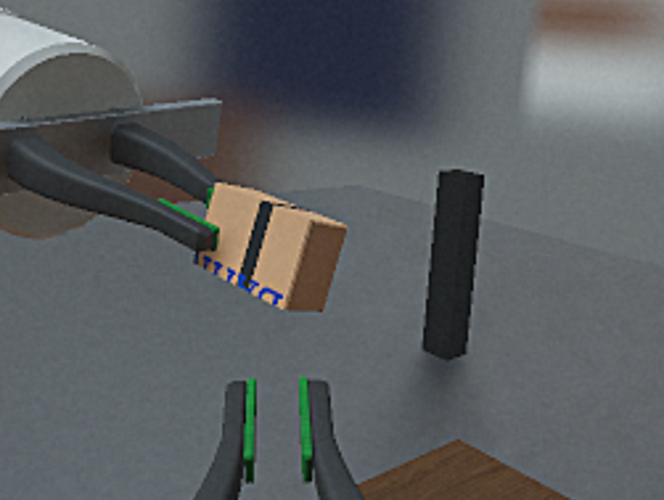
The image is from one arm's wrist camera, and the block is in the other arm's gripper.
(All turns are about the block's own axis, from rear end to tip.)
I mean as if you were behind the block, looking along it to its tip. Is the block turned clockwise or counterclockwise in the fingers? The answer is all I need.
Counterclockwise

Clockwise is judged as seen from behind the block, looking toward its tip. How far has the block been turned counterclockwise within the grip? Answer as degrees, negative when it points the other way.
17

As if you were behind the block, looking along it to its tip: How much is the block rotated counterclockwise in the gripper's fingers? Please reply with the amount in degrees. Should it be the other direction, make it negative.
17

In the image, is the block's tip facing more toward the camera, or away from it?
Toward
